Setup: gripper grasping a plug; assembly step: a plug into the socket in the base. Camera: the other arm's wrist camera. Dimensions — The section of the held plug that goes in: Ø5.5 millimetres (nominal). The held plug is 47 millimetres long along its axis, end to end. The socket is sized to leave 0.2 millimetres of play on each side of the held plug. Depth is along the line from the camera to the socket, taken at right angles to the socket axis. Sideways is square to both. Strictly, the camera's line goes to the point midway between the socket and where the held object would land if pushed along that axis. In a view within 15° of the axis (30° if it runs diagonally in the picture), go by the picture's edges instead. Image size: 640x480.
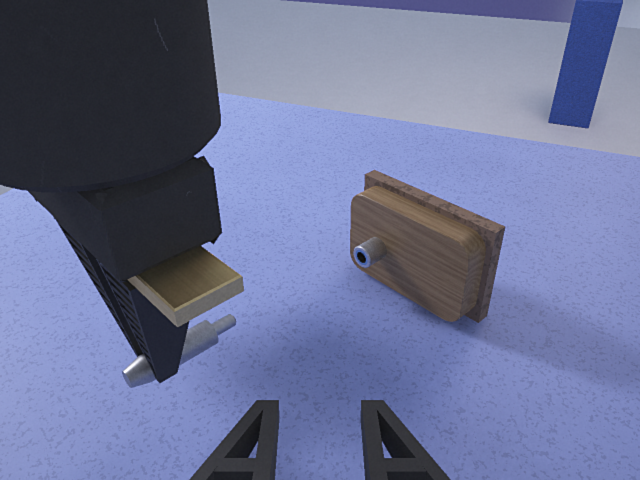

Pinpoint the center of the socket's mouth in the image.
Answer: [361, 257]
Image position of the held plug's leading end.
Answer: [233, 318]
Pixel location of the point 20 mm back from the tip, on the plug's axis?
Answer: [191, 342]
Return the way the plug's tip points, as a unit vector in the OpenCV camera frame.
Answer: [0.73, -0.39, 0.56]
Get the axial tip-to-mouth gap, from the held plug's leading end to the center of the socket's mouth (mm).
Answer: 72.4
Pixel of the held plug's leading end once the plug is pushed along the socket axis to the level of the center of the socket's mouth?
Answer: [356, 248]
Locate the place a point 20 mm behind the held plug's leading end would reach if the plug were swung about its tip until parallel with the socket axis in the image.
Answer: [191, 342]
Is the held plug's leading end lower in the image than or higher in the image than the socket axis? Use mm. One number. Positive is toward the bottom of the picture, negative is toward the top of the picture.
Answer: -4.8
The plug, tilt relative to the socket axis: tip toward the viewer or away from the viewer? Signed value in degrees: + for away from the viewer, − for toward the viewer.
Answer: 0
